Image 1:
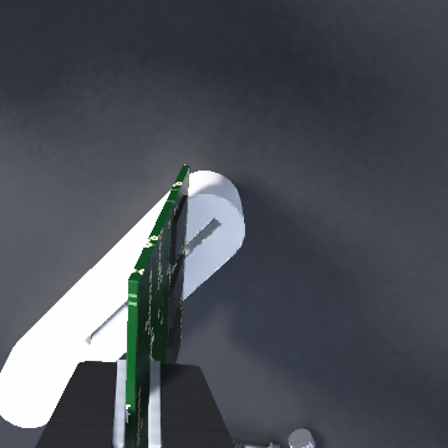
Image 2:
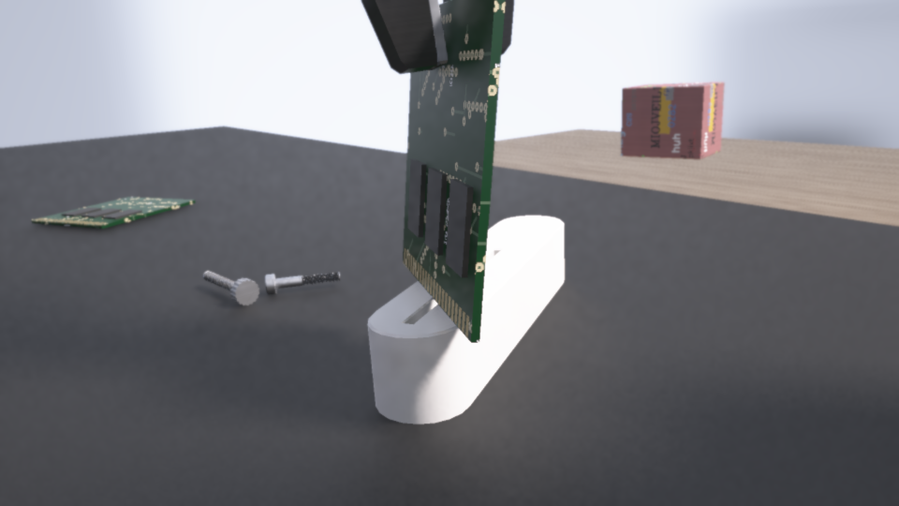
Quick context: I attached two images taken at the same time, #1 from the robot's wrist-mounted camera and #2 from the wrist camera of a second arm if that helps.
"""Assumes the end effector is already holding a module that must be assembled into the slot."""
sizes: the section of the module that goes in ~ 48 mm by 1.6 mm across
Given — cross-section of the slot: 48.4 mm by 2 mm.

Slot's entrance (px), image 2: (459, 280)
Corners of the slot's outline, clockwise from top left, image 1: (84, 341), (214, 218), (220, 224), (90, 346)
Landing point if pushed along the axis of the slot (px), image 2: (434, 298)
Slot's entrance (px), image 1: (149, 285)
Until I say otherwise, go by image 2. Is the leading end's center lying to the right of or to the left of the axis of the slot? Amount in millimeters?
Left, 5.3 mm
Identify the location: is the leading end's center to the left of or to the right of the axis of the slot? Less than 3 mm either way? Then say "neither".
Left
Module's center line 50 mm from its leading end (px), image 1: (135, 402)
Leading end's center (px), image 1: (181, 259)
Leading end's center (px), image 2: (434, 296)
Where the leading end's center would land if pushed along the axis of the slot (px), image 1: (181, 258)
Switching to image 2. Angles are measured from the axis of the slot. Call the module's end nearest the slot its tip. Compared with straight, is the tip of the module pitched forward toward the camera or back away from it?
The tip is pitched forward toward the camera.
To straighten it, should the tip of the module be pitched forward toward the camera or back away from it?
The tip should be pitched back away from the camera.
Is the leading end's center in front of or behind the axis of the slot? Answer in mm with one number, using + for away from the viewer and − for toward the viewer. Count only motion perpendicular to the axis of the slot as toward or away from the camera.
-9.9
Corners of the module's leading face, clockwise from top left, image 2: (402, 263), (409, 263), (478, 341), (469, 342)
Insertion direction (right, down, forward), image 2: [0.06, 0.96, 0.28]
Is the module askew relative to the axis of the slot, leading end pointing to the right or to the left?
Left
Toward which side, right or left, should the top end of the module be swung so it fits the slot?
left
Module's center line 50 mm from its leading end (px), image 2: (449, 25)
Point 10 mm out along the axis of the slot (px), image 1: (145, 308)
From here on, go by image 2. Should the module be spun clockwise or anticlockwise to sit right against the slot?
clockwise
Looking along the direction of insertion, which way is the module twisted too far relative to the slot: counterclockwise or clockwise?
counterclockwise
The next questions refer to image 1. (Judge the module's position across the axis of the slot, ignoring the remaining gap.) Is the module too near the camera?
Yes
